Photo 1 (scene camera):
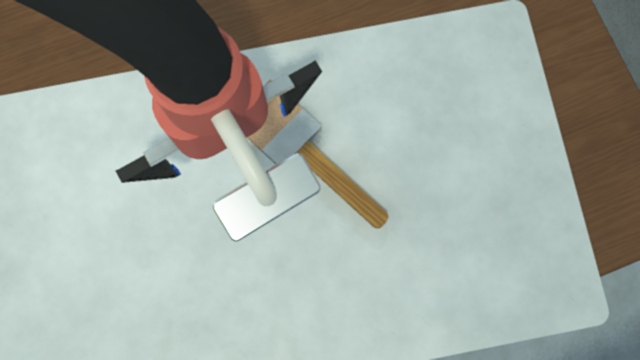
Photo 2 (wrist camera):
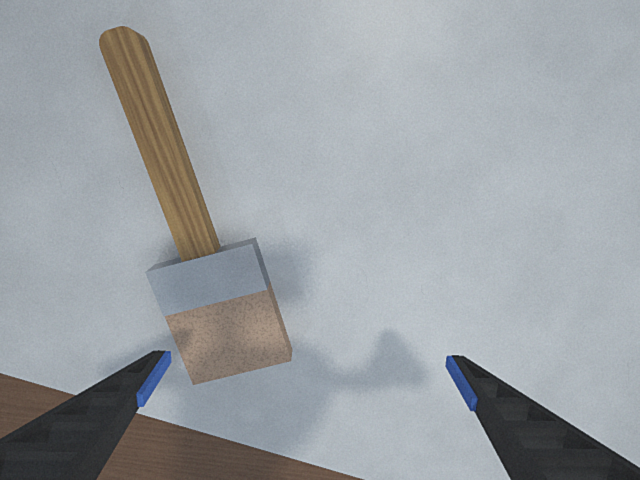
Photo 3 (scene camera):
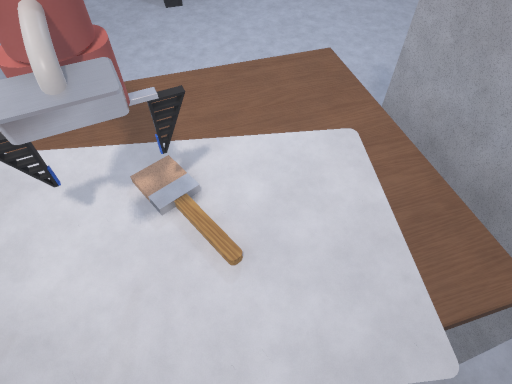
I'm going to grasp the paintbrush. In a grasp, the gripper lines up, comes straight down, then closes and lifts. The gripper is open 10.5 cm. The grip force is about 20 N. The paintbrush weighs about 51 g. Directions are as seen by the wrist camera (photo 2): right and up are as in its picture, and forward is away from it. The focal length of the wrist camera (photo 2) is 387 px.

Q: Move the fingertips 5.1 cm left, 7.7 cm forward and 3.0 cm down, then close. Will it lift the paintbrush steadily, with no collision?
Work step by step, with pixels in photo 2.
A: Open fingertips: [134, 368] and [315, 371]
Their height above the table: 0.5 cm
Way in: clear.
The fingers overlap it by 0.7 cm from their tips.
They meet a corner or a slope.
That's too steep for friction to hold.
Answer: No

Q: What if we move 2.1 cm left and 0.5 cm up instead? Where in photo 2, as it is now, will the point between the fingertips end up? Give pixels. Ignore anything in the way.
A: [254, 344]

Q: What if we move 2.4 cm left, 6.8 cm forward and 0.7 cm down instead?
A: [269, 334]
